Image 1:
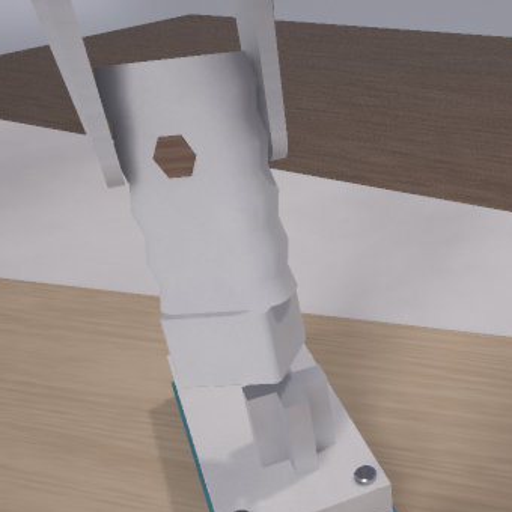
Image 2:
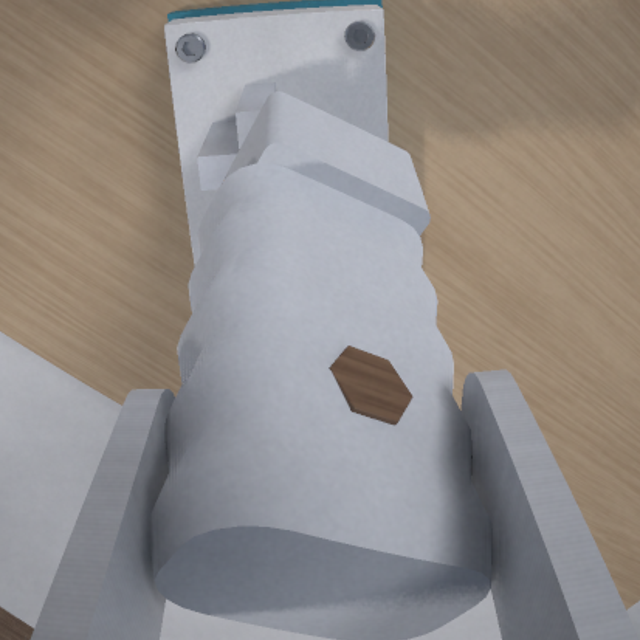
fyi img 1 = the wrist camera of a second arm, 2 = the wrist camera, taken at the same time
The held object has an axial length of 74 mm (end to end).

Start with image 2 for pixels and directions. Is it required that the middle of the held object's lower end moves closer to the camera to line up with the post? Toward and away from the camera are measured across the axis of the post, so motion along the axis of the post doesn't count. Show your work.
Image 2: leading end at (308, 184), post at (259, 169)
Image 1: leading end at (246, 361), post at (284, 382)
Let g be the gap along the axis, d the offset away from image 2's camera, and s the offset to the right in image 2
s ≈ 8.9 mm
In image 2 it looks 1.2 mm out along the axis: 0.32 g + 0.94 d - 0.1 s = 1.2
In image 1 it looks 7.2 mm out along the axis: 0.8 g + 0.6 d - 0.04 s = 7.2
Solving: g = 10.4 mm, d = -1.3 mm
Final answer: No

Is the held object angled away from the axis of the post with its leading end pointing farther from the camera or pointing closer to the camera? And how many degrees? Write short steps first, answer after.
If it were straight, the held object would be seen about 20° from end-on
It's seen about 30° from end-on
Its tail end leans 30 - 20 = 10° farther from the camera, so its leading end points closer to the camera
Final answer: 10° closer

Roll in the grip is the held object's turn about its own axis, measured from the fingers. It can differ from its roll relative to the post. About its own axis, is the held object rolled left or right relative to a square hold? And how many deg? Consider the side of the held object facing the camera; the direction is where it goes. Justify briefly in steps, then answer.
Across its leading end, its midline runs from (237, 153) to (374, 214)
Square in the fingers, that would run from (230, 189) to (385, 179)
So it's rolled about 31° right
Final answer: 31° right

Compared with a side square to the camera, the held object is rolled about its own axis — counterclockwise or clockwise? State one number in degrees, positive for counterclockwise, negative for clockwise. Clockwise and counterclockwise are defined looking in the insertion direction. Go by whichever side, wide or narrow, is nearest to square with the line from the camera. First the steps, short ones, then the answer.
Across its leading end, its midline runs from (237, 153) to (374, 214)
Square to the camera, that would run from (230, 189) to (385, 179)
So it's rolled about 31° clockwise
Final answer: -31

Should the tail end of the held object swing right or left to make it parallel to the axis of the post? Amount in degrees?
1° left

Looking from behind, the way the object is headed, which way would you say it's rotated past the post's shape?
Clockwise.
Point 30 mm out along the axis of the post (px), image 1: (267, 289)
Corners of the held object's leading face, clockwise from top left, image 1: (216, 342), (307, 337), (280, 383), (177, 388)
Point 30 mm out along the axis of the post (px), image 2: (249, 234)
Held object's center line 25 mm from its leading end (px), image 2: (313, 273)
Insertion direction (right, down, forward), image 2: [0.04, -0.40, 0.91]
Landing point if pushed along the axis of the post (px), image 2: (307, 165)
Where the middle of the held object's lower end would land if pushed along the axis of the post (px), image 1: (253, 391)

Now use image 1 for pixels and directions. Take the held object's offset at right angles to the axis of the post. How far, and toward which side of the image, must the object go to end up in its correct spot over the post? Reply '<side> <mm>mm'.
right 8.9mm
